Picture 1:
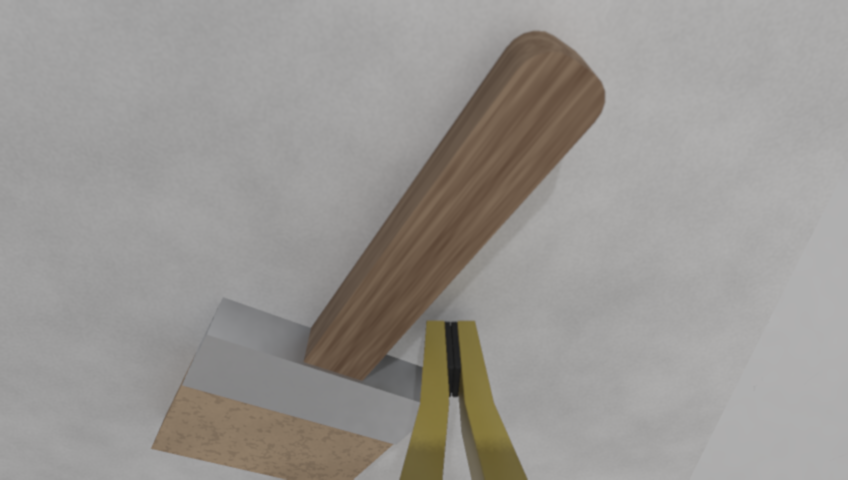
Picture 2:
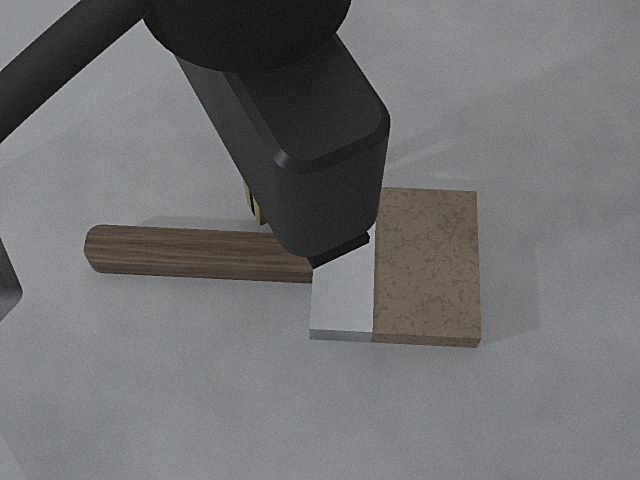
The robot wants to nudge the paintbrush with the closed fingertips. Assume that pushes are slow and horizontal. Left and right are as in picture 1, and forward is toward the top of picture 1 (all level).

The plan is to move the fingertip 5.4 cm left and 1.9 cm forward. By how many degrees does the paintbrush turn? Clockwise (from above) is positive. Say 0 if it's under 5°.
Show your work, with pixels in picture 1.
The push goes from [449, 336] to [240, 293].
In picture 1, it goes mostly left.
The center of mass is at [324, 369].
The push's line passes above the center of mass.
Pushing left, above the center of mass, turns it counterclockwise.
Answer: -35
